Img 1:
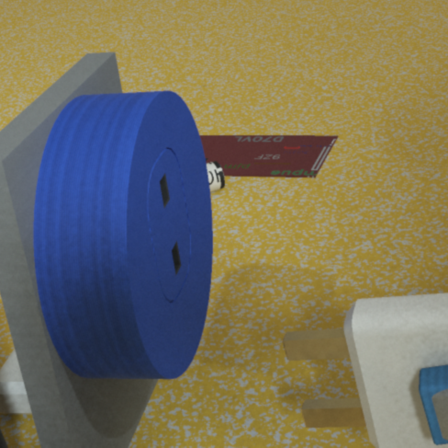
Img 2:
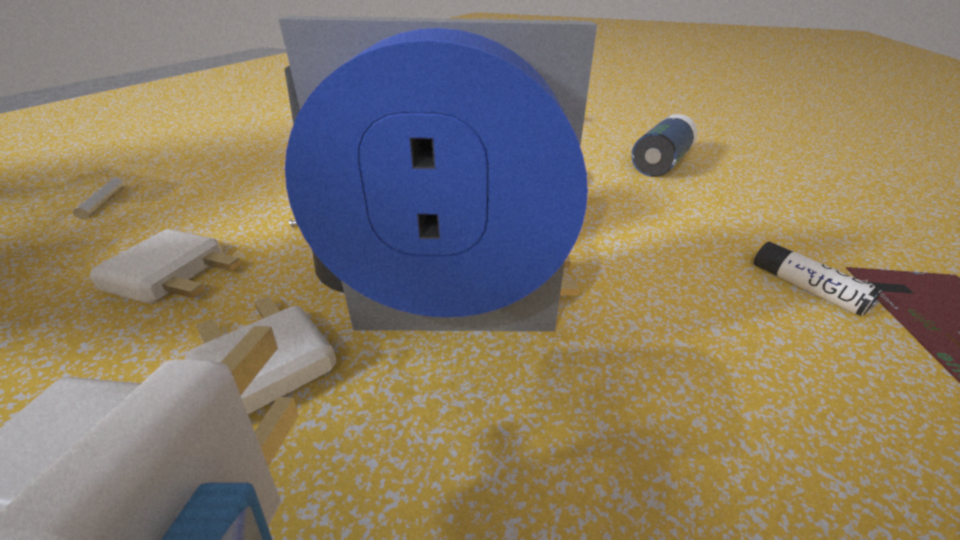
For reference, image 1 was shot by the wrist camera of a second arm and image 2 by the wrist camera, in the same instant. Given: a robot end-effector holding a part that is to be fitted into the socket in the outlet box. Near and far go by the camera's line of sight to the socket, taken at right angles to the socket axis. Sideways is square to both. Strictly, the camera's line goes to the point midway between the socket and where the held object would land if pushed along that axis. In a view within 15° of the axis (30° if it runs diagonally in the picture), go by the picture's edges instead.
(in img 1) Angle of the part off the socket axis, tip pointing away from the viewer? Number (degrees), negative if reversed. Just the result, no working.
7
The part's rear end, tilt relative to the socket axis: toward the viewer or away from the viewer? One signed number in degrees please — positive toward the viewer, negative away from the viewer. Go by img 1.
7
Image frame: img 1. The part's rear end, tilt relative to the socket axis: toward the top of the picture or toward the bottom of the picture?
up
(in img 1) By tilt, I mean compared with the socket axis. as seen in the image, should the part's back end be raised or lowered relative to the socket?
it should be lowered.
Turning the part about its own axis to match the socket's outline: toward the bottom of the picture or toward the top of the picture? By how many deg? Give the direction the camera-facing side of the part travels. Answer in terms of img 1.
up, 1 degree
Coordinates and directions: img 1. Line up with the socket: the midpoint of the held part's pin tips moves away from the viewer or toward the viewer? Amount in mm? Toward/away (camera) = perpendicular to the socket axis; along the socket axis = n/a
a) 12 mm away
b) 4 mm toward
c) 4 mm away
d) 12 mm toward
a
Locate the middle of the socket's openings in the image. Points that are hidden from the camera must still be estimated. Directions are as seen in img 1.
(170, 224)
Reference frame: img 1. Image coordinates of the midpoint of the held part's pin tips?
(295, 380)
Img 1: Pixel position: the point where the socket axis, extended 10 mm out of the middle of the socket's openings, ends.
(204, 224)
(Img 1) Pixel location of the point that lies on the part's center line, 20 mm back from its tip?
(369, 377)
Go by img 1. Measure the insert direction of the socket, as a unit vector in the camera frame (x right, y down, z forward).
[-0.98, 0.03, 0.19]
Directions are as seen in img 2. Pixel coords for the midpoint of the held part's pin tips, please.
(279, 372)
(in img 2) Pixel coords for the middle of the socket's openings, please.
(425, 192)
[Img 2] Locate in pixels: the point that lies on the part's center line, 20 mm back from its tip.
(228, 441)
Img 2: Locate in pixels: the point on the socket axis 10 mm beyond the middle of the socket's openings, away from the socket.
(421, 208)
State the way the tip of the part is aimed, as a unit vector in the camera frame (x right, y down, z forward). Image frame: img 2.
[0.07, -0.47, 0.88]
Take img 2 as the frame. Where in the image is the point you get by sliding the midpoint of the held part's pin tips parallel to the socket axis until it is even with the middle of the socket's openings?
(328, 277)
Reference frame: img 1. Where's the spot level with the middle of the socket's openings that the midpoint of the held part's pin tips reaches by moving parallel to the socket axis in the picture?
(156, 379)
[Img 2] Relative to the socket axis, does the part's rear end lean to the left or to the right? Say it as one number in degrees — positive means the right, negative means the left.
-7
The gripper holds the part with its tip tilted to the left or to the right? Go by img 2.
The tip is tilted to the right.
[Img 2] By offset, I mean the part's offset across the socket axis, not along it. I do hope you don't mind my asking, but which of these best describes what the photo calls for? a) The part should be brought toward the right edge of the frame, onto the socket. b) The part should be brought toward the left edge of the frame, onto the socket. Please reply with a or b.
a
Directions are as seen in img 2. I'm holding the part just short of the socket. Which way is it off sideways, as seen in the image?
Left.
